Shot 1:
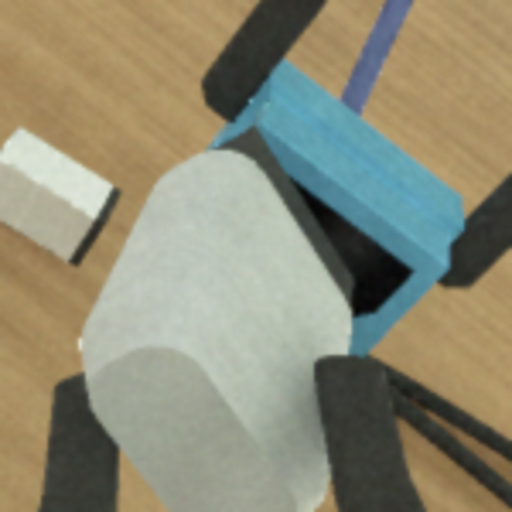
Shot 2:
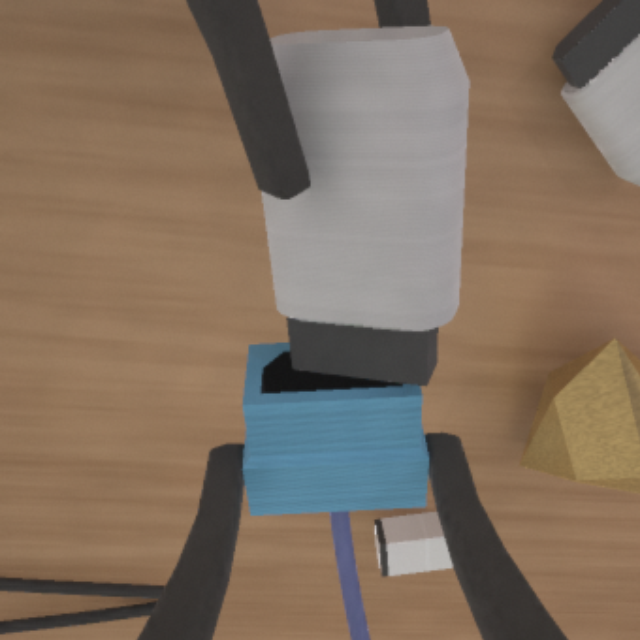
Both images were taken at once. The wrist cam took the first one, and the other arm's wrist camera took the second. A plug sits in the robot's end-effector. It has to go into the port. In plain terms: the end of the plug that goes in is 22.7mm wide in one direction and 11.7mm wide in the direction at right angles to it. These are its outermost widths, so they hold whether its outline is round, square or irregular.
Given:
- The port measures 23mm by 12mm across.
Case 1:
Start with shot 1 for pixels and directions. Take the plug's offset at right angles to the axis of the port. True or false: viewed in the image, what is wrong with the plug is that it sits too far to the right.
False
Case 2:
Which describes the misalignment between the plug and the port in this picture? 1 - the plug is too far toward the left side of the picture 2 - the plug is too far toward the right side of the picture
1
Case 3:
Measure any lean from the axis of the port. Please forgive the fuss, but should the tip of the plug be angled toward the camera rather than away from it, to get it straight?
No
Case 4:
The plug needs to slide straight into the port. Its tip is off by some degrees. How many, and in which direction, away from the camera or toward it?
4.3 degrees, toward the camera.
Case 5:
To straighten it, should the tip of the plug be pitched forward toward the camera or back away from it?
The tip should be pitched back away from the camera.
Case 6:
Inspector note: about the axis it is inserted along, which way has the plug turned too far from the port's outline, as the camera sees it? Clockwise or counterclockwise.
clockwise
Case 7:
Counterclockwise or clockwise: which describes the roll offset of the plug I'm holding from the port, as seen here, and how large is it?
Clockwise, 21.3°.
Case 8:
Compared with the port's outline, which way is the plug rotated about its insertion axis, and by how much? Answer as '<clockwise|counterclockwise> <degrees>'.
clockwise 21.3
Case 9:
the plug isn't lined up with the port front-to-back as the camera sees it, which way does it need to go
back, away from the camera
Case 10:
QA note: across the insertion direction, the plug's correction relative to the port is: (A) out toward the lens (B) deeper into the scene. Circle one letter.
B
